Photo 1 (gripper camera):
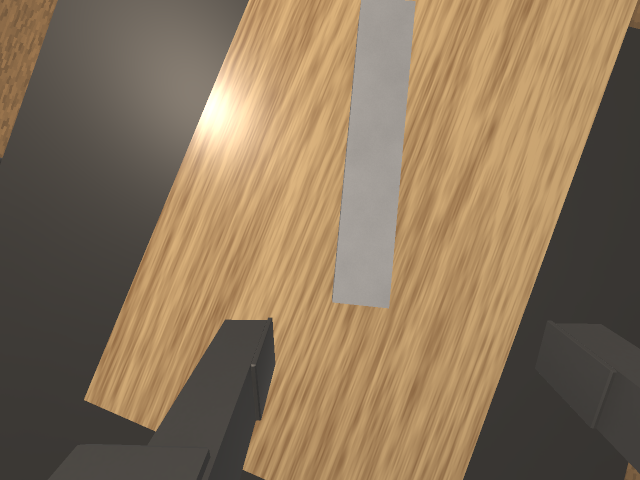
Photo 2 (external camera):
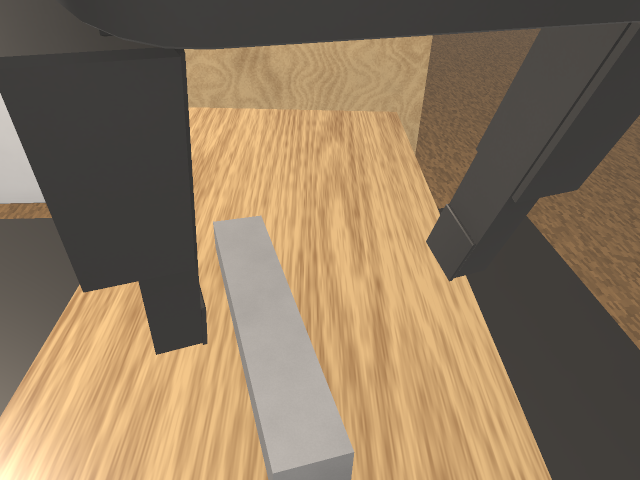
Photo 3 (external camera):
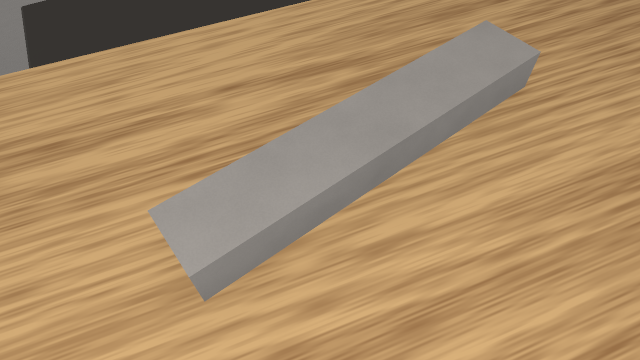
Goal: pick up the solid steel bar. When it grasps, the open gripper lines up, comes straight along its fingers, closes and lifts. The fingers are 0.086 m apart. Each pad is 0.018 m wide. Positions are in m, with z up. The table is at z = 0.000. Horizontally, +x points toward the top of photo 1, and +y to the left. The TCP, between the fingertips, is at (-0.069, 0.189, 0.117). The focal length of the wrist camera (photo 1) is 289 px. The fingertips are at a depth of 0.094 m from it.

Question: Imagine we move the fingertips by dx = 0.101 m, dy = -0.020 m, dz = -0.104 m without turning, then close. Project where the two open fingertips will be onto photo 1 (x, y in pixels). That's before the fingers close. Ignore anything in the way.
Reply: (331, 150) and (455, 149)

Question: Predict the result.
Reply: It's held firmly, and lifts cleanly.

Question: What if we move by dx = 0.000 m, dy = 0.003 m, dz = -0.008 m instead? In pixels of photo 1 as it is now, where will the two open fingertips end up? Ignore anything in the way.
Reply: (269, 334) and (514, 337)

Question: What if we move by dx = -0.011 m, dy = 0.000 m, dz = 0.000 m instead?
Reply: (273, 373) and (541, 378)

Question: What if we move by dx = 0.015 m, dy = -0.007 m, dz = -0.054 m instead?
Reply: (307, 279) and (475, 280)

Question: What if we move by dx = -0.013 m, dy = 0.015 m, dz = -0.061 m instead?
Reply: (268, 331) and (428, 333)

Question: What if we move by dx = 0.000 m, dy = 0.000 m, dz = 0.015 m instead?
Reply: (263, 357) and (581, 362)

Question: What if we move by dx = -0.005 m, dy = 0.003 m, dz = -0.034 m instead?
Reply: (281, 328) and (475, 331)
